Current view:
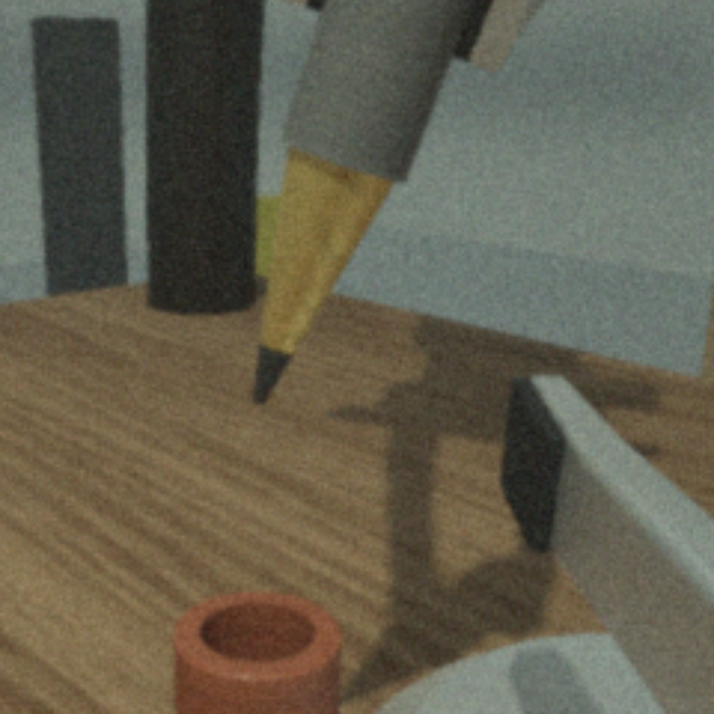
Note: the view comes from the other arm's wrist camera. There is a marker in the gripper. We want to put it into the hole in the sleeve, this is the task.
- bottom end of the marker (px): (258, 402)
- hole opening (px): (257, 630)
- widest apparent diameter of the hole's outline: 116 px
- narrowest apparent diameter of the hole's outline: 60 px
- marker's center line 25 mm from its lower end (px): (311, 248)
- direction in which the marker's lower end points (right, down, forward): [-0.31, 0.89, 0.34]
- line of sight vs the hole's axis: 59.8°
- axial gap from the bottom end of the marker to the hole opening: 40.2 mm
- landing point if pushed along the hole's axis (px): (256, 634)
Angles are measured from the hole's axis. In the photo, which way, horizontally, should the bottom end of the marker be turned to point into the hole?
Right
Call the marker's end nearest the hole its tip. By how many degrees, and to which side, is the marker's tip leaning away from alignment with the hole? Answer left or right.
17.9 degrees, left
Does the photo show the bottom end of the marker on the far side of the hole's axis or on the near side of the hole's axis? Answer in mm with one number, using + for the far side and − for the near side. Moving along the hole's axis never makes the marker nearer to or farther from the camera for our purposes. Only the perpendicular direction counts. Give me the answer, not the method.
-1.1
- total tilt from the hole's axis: 18.0°
